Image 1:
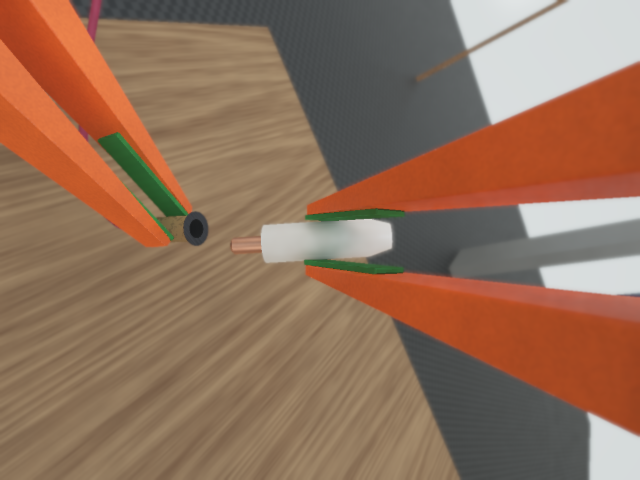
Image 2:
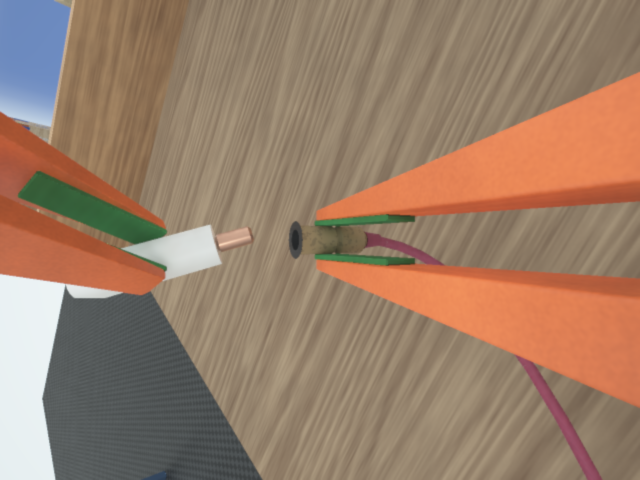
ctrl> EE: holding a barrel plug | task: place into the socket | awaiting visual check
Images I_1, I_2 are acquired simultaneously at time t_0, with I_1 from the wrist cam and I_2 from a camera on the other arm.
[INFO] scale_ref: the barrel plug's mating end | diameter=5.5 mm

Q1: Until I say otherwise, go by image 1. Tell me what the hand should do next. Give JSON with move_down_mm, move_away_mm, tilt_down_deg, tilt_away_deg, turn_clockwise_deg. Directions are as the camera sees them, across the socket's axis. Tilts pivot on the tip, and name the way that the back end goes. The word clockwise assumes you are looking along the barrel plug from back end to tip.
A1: {"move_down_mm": -5.9, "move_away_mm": -3.5, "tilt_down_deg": 3, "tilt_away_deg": -21, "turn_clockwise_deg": 0}
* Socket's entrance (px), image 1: (196, 228)
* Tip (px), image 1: (232, 246)
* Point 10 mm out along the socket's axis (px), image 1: (220, 227)
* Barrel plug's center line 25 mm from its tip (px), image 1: (308, 241)
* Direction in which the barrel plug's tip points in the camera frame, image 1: [-1.00, 0.06, 0.07]
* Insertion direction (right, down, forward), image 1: [-0.91, 0.01, 0.42]
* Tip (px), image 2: (252, 234)
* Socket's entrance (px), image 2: (295, 240)
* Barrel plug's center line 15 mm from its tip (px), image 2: (202, 248)
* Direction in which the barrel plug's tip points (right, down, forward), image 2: [0.94, -0.28, 0.20]
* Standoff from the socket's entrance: 11 mm
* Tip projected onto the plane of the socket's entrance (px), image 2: (287, 234)
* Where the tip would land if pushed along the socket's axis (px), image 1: (204, 246)
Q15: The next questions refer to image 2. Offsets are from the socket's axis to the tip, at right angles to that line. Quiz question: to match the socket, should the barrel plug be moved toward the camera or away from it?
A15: Toward it
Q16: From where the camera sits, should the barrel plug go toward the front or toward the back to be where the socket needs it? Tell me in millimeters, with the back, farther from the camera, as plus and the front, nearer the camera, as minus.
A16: -7 mm
